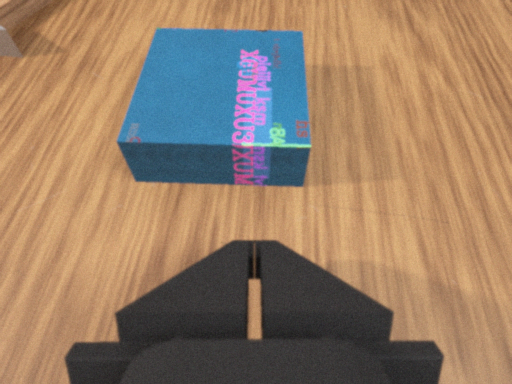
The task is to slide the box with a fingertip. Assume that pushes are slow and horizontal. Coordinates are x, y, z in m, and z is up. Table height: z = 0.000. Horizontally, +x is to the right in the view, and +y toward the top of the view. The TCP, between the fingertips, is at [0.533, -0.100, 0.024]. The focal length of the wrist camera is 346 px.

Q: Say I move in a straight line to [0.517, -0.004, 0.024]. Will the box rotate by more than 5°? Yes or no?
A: No
